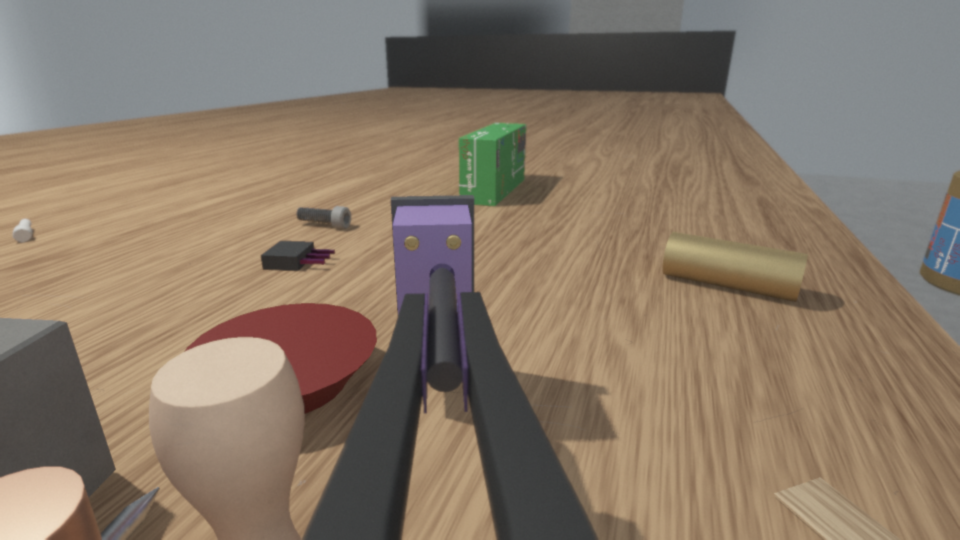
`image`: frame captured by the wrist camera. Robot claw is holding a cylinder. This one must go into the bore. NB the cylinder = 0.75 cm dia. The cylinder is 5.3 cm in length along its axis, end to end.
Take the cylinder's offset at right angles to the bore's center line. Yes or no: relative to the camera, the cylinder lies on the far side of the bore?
No
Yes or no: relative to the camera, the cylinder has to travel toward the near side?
No
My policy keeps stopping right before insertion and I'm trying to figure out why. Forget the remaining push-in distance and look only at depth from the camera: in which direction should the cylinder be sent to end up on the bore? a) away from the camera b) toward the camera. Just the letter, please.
a
